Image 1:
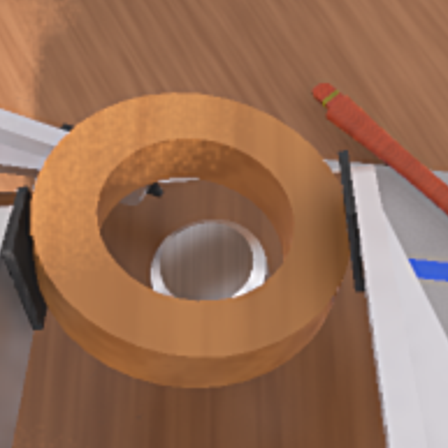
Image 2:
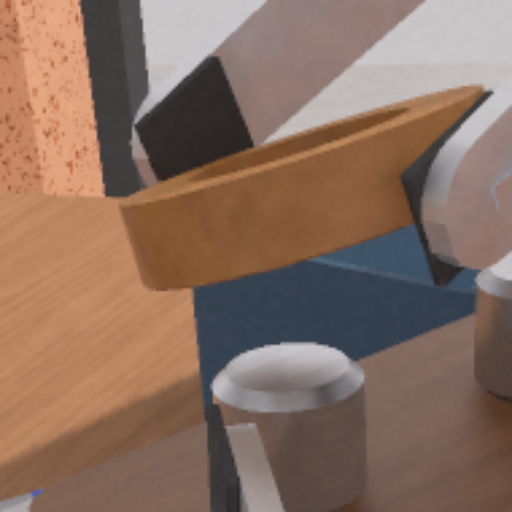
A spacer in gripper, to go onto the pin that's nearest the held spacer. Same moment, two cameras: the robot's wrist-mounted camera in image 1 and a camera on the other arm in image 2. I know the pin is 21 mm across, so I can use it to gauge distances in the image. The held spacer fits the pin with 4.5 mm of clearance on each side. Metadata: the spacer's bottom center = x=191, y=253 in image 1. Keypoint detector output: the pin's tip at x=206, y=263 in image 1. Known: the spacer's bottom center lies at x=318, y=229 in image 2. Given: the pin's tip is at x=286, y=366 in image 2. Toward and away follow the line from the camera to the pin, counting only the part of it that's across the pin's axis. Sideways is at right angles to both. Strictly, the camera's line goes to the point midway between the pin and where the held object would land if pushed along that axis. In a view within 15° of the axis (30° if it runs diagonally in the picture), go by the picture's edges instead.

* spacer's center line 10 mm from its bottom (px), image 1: x=197, y=220
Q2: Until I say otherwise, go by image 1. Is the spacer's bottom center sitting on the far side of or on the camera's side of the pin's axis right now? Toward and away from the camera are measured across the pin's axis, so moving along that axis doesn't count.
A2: camera's side
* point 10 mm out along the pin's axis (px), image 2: x=282, y=296
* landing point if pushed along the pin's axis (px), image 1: x=209, y=298
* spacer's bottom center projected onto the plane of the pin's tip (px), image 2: x=323, y=350
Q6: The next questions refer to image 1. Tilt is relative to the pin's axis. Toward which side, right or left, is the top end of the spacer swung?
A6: right
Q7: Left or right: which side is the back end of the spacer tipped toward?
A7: Right
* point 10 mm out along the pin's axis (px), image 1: x=196, y=236
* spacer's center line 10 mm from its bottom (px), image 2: x=298, y=153
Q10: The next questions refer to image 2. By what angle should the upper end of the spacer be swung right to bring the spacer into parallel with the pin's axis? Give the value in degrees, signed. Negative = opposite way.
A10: 12
